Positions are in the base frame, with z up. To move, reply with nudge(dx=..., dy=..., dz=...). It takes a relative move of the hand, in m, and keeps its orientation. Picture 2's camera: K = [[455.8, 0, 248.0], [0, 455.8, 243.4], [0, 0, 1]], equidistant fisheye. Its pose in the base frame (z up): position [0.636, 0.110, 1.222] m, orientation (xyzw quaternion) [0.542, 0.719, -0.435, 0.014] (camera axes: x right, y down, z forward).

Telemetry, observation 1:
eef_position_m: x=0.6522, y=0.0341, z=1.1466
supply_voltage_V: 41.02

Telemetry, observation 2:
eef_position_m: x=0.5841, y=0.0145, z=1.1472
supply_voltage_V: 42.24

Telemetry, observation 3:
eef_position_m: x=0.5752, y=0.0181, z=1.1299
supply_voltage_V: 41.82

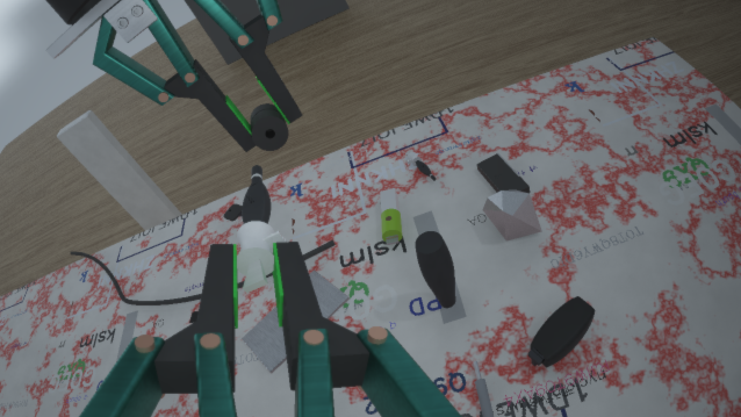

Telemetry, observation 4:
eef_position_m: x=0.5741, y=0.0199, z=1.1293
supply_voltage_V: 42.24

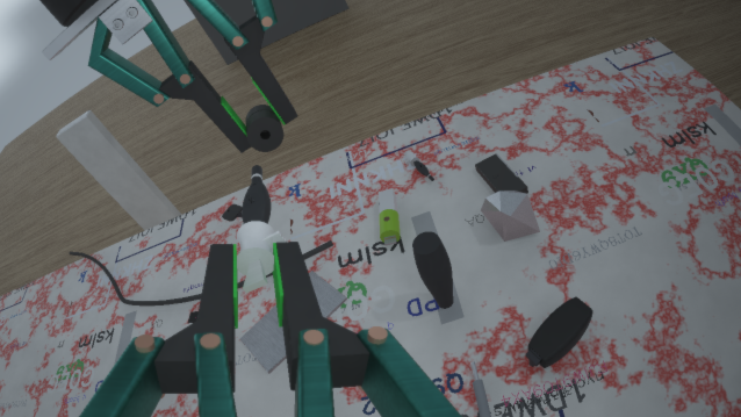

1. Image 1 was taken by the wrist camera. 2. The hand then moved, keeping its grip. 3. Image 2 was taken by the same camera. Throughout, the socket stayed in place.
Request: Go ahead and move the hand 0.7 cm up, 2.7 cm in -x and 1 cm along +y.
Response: nudge(dx=-0.0270, dy=0.0100, dz=0.0070)
